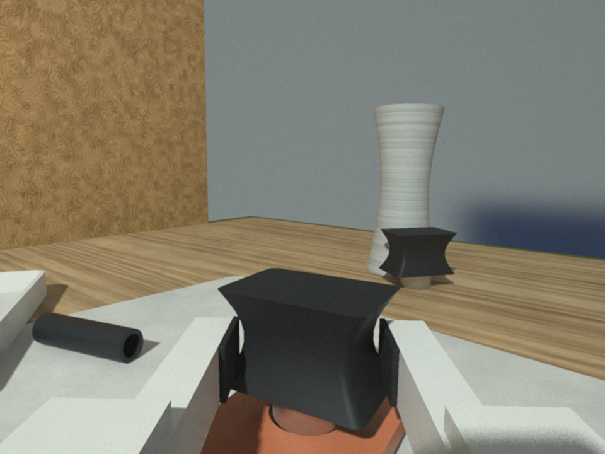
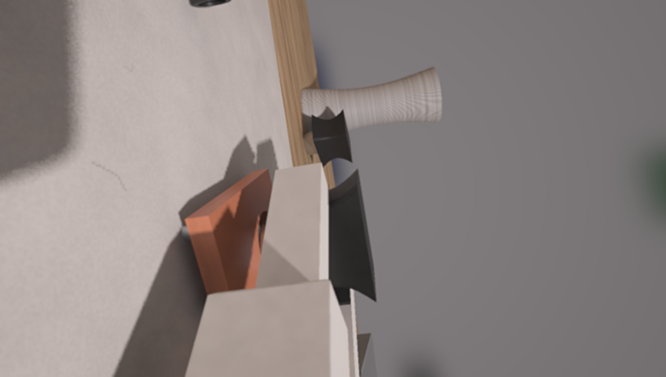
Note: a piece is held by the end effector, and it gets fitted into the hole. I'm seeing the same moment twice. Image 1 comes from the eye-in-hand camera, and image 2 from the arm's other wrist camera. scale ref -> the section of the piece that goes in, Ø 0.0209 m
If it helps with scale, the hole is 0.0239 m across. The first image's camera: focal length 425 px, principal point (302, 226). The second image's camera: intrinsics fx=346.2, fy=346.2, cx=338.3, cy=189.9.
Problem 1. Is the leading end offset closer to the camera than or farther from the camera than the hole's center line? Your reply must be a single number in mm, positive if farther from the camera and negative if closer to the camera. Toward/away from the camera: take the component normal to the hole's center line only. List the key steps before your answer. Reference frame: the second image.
The second image: leading end at (268, 245), hole at (269, 240)
The first image: leading end at (308, 414), hole at (308, 410)
Let g be the gap along the axis, d the offset away from the second image's camera, and s the offset downward in the second image
s ≈ 1.8 mm
In the second image it looks -0.3 mm out along the axis: 0.95 g + 0.31 d = -0.3
In the first image it looks 0.0 mm across the axis (right is positive): 0.76 d + 0.65 s = 0.0
Solving: g = 0.2 mm, d = -1.5 mm
So: -1.5
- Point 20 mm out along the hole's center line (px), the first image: (309, 347)
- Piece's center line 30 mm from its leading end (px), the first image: (309, 316)
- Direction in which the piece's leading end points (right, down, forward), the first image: [-0.01, 0.99, 0.15]
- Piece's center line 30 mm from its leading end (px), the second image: (345, 234)
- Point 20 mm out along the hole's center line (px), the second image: (318, 234)
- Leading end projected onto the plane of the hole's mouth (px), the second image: (268, 245)
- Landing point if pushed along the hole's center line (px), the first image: (308, 414)
